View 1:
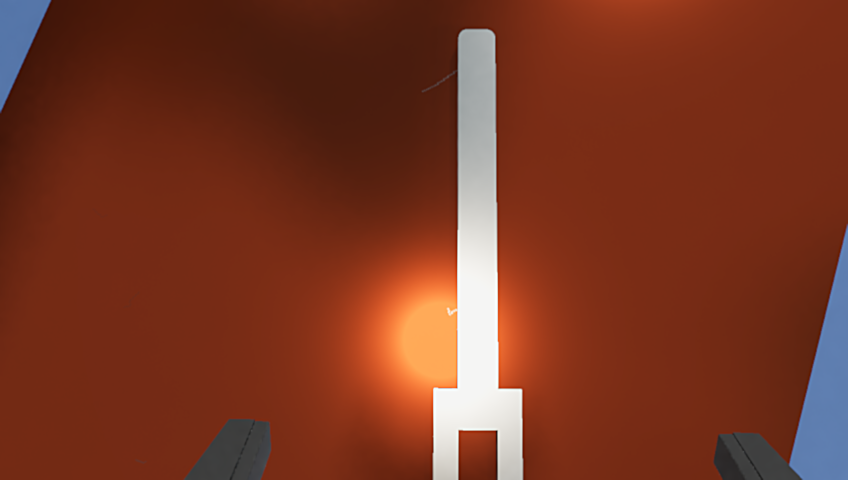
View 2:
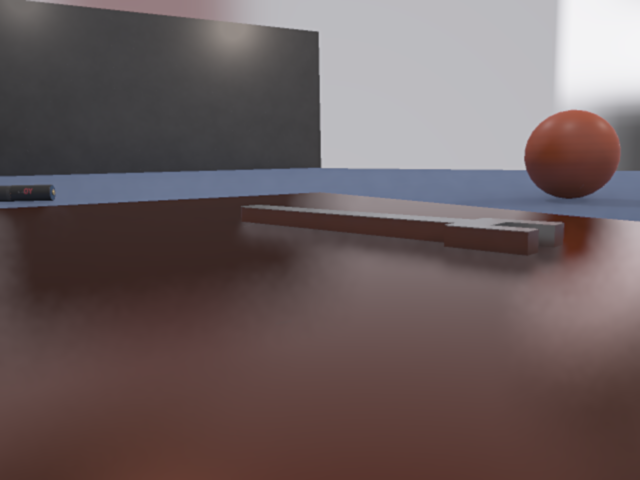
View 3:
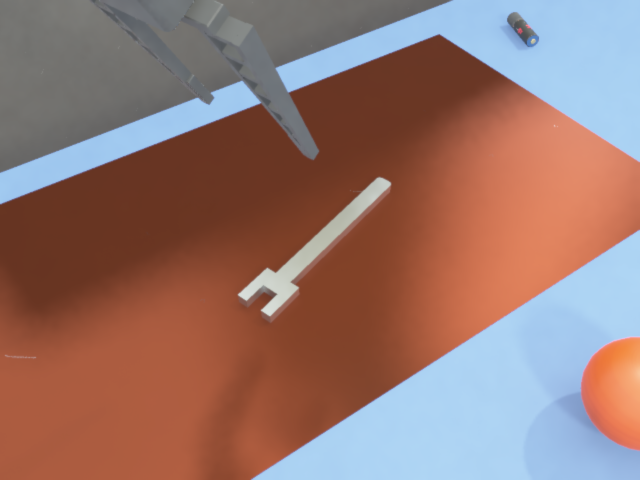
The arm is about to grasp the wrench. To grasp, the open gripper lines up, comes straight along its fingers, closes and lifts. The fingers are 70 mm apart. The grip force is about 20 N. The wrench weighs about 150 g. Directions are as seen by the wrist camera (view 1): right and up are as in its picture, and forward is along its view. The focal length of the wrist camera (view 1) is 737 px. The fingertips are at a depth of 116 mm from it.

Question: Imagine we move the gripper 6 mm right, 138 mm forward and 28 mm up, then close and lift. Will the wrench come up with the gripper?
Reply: No.

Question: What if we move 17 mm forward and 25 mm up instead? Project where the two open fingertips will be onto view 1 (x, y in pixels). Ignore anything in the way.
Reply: (290, 271) and (676, 280)

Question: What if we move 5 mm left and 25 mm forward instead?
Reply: (270, 400) and (635, 410)

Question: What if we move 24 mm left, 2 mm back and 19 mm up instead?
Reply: (113, 315) and (563, 326)

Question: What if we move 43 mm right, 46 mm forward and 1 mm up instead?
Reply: (510, 376) and (828, 385)
